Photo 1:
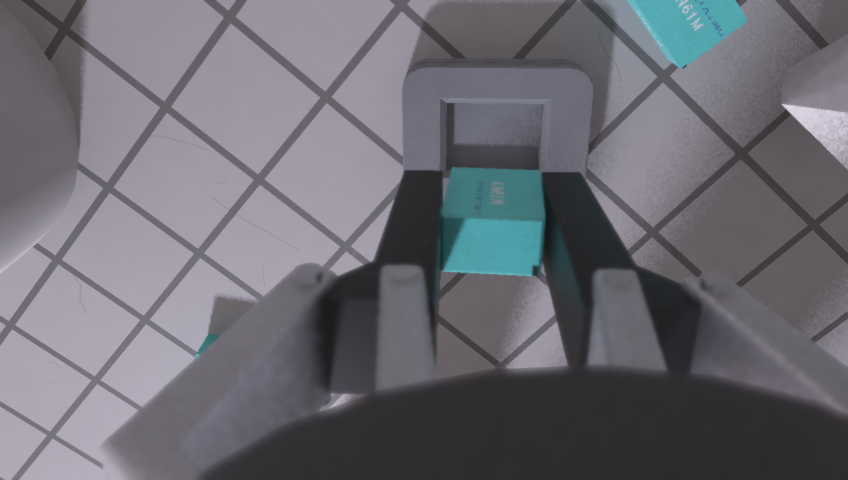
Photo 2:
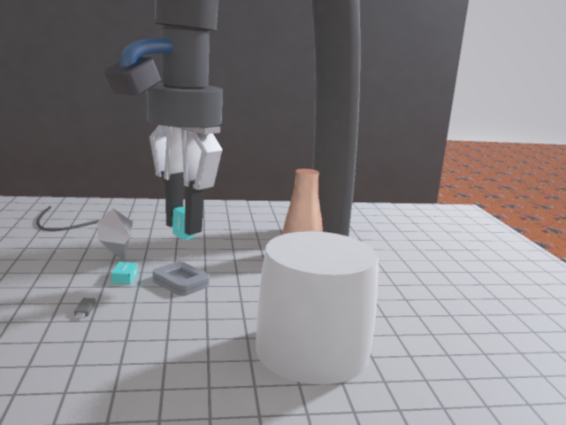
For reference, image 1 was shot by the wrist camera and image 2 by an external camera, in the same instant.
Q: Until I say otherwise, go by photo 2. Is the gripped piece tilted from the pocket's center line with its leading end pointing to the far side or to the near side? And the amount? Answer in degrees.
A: Far side, 3°
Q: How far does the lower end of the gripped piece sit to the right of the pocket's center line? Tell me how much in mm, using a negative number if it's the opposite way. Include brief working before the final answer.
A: Leading end at (183, 236), pocket at (181, 272)
Gap along the axis ≈ 45.5 mm
Pushed straight in, it lands at (182, 273)
Its miss has a component of 1.4 px right
Scale that way ≈ 0.88 px/mm
Offset = 1.4 / 0.88 = 1.6 mm
So: 1.6
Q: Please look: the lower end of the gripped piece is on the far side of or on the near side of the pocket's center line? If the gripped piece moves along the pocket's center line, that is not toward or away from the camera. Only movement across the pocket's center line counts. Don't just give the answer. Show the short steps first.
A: Photo 2: leading end at (183, 236), pocket at (181, 272)
Photo 1: leading end at (494, 193), pocket at (494, 139)
Let g be the gap along the axis, d the offset away from photo 2's camera, and s the offset to the right in photo 2
s ≈ 1.6 mm
In photo 2 it looks 40.9 mm out along the axis: 0.91 g + 0.42 d = 40.9
In photo 1 it looks -1.9 mm across the axis (right is positive): 0.64 d - 0.77 s = -1.9
Solving: g = 45.4 mm, d = -1.0 mm
So: Near side
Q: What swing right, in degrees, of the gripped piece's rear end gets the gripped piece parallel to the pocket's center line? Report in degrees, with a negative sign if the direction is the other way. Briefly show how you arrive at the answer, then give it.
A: Leading end at (183, 236)
30 mm back along its center line: (184, 211)
If it were straight, that would be at (183, 210)
The difference has a component of 1.3 px right
At about 0.92 px/mm, that's 1.3 / 0.92 = 1.4 mm
Its rear end leans asin(1.4 / 30) = 3° that way, so its leading end points left
So: -3
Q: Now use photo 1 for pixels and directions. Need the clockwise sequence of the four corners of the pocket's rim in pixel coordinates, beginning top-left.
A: (446, 104), (544, 105), (539, 173), (445, 171)
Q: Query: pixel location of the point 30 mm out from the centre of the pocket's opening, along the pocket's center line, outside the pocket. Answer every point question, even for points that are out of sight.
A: (499, 171)
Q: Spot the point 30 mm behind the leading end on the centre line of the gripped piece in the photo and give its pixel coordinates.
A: (491, 244)
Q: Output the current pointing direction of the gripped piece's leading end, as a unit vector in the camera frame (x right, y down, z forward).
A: [0.12, -0.42, 0.90]
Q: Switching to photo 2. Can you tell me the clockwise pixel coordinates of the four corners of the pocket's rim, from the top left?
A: (165, 271), (180, 266), (197, 274), (182, 279)
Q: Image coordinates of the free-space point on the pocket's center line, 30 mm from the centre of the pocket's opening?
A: (181, 248)
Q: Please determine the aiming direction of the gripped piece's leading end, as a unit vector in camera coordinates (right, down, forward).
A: [-0.12, 0.93, 0.35]
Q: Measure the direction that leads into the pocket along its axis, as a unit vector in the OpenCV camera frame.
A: [-0.06, 0.95, 0.31]
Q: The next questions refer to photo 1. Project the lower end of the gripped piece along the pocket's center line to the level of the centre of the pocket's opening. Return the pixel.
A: (488, 141)
